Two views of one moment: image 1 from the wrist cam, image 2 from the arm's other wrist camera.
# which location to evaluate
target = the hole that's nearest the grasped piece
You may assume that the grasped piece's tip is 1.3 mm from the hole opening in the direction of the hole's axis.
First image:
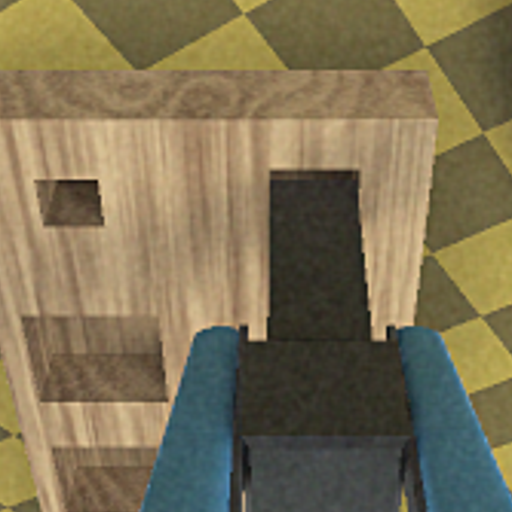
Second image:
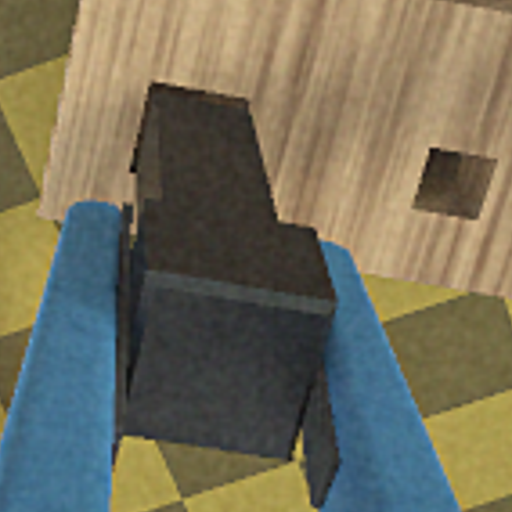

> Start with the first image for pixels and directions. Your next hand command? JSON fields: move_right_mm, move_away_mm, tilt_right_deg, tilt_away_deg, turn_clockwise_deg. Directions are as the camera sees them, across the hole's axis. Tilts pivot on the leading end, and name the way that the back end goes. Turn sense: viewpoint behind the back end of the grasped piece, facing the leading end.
{"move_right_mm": 0.3, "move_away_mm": 0.2, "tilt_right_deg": 0, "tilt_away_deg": -1, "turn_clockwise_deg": 0}
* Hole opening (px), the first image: (313, 203)
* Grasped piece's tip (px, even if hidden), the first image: (311, 208)
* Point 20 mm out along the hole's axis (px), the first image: (317, 298)
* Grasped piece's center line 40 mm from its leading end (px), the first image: (321, 430)
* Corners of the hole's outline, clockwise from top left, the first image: (268, 169), (360, 169), (356, 236), (268, 236)
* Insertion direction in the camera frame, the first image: [0.00, -0.55, 0.83]
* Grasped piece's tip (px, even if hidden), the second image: (191, 142)
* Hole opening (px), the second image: (189, 136)
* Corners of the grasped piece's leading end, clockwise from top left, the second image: (158, 95), (243, 111), (224, 187), (140, 173)
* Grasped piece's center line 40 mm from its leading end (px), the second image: (215, 323)
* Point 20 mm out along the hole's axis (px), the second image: (198, 213)
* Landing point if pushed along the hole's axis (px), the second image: (191, 138)
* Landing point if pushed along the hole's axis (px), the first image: (311, 202)
